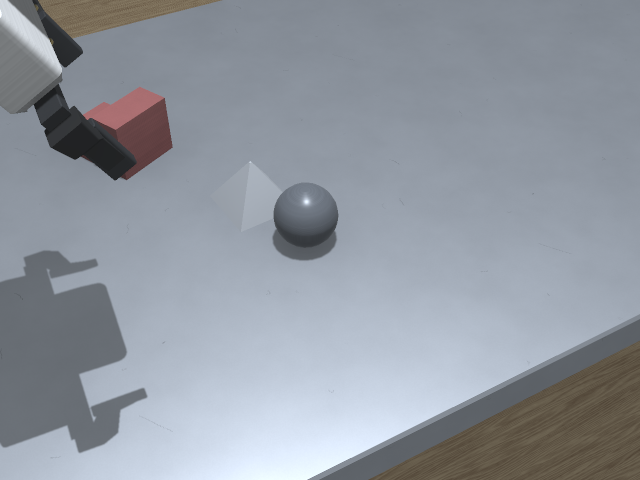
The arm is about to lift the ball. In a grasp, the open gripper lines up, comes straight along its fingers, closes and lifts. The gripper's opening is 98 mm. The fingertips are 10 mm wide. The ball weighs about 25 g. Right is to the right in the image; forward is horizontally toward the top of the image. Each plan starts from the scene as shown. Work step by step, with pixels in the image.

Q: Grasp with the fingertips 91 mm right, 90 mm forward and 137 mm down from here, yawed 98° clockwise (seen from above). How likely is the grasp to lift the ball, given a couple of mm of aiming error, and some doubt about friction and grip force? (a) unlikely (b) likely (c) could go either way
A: Open fingertips: (224, 214) and (361, 187)
Their height above the table: 20 mm
Way in: clear.
The fingers overlap it by 10 mm from their tips.
They meet a corner or a slope.
That's too steep for friction to hold.
Answer: a

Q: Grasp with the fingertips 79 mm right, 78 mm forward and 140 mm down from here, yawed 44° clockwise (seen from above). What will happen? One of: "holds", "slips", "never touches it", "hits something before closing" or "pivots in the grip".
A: Open fingertips: (247, 263) and (301, 172)
Their height above the table: 17 mm
Way in: clear.
The fingers overlap it by 9 mm from their tips.
They meet a corner or a slope.
That's too steep for friction to hold.
Answer: slips

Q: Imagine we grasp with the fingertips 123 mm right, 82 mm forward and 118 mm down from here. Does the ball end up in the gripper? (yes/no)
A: Open fingertips: (311, 146) and (376, 231)
Their height above the table: 39 mm
Way in: clear.
Between the pads: nothing. They close 4 mm to the side of it.
Answer: no

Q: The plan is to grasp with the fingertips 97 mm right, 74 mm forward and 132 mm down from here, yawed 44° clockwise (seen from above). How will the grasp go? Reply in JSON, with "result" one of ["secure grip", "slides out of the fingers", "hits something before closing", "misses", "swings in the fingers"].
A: Open fingertips: (275, 258) and (326, 167)
Their height above the table: 25 mm
Way in: clear.
The fingers overlap it by 17 mm from their tips.
Width at the pads: 41 mm
Once gripped, the pads press on it about 15° from head-on.
Weight: about 25 g
Center of mass: (305, 215)
The pads can hold that.
Answer: {"result": "secure grip"}
